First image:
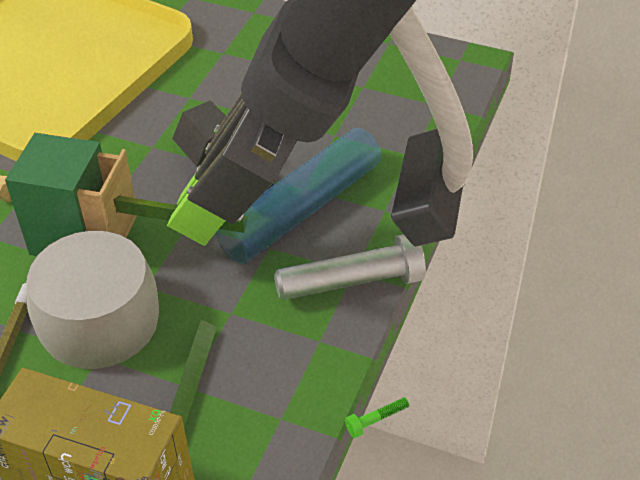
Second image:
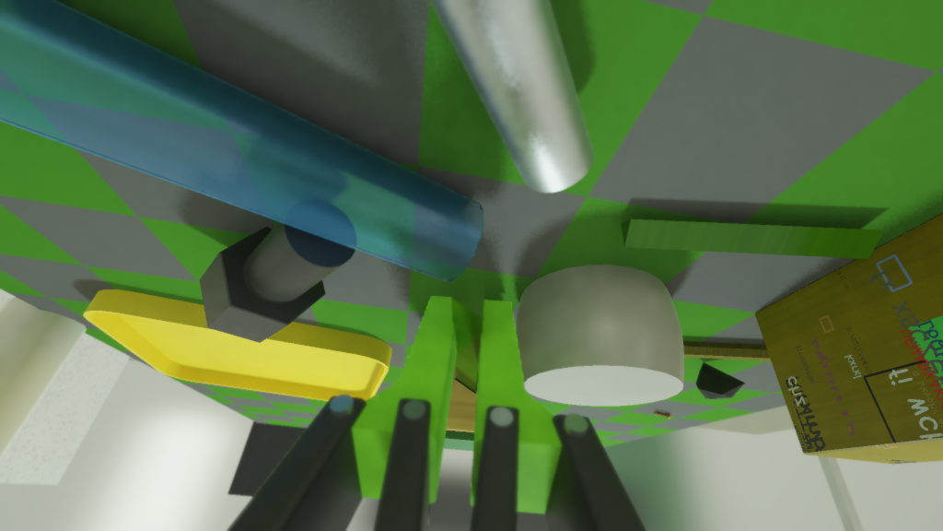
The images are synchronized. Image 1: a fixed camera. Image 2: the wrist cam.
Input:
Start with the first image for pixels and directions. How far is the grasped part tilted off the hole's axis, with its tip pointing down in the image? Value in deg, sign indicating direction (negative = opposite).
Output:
0.0
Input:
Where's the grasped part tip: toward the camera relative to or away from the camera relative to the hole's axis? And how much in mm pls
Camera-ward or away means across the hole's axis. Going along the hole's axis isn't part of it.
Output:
toward, 0.1 mm
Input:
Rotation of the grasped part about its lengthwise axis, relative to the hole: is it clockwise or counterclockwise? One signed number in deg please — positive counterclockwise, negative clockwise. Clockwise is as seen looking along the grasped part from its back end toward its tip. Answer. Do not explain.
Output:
0.0
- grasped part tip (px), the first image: (117, 202)
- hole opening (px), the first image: (117, 202)
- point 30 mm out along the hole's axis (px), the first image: (168, 210)
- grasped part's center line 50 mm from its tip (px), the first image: (202, 216)
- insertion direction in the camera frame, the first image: [-0.97, -0.16, 0.16]
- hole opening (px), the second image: (469, 379)
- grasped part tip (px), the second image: (469, 379)
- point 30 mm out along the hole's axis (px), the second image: (470, 356)
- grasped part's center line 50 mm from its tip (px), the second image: (471, 335)
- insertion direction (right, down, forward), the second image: [-0.01, 0.53, 0.85]
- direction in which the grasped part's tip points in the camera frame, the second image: [-0.02, 0.53, 0.85]
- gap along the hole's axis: 0.2 mm
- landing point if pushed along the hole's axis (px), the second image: (469, 379)
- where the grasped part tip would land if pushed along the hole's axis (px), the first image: (117, 202)
